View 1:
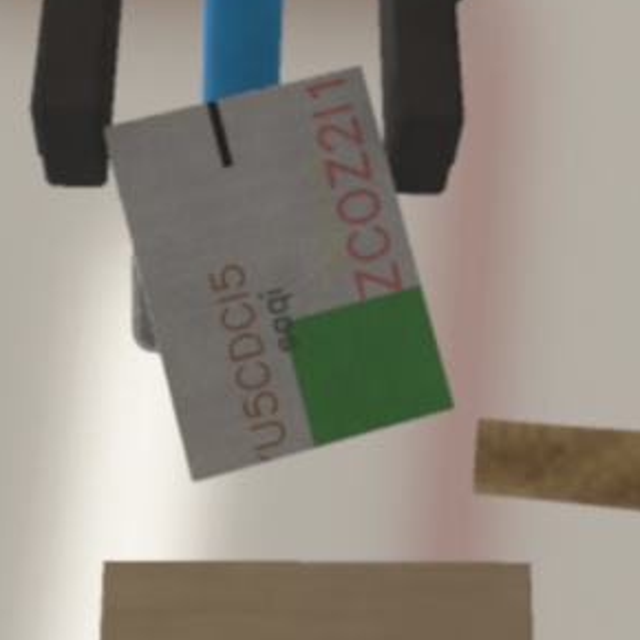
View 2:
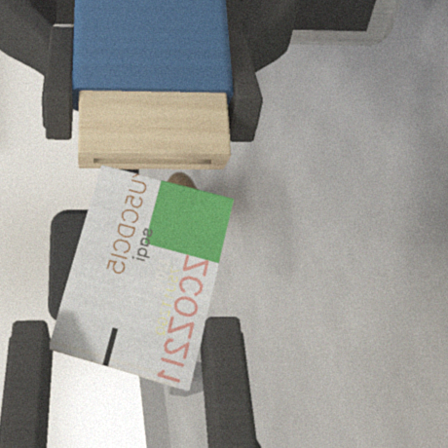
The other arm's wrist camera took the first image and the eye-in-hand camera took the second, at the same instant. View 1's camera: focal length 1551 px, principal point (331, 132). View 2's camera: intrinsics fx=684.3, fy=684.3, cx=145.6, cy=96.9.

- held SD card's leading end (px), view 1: (324, 444)
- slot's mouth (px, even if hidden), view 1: (316, 563)
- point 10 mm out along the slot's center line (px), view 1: (317, 428)
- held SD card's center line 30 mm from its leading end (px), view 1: (238, 118)
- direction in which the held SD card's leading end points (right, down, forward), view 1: [0.26, 0.96, -0.11]
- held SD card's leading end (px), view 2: (167, 182)
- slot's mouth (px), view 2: (153, 161)
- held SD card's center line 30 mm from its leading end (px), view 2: (121, 357)
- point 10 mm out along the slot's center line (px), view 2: (154, 208)
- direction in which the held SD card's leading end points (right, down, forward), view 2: [0.26, -0.93, 0.27]
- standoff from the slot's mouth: 10.7 mm
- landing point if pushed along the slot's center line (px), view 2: (165, 126)
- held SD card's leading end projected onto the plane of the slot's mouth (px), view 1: (323, 571)
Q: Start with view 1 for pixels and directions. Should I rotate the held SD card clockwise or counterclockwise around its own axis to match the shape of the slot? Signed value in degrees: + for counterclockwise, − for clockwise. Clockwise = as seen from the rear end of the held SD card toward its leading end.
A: -7
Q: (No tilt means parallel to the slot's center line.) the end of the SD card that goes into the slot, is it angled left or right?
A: right
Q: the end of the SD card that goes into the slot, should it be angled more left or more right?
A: left
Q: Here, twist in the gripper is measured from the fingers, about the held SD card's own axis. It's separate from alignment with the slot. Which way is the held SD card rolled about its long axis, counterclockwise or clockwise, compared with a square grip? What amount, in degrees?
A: counterclockwise, 5°
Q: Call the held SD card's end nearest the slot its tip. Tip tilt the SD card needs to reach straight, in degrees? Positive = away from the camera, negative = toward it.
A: -11°
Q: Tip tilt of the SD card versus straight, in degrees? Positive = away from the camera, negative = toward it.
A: +11°
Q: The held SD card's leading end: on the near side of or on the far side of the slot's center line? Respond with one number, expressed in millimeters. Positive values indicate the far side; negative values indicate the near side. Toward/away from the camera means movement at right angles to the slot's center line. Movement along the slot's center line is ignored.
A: 17.9
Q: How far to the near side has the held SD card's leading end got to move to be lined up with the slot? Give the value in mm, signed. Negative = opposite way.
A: 17.9
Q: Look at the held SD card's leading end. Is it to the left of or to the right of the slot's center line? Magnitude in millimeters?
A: right, 0.5 mm
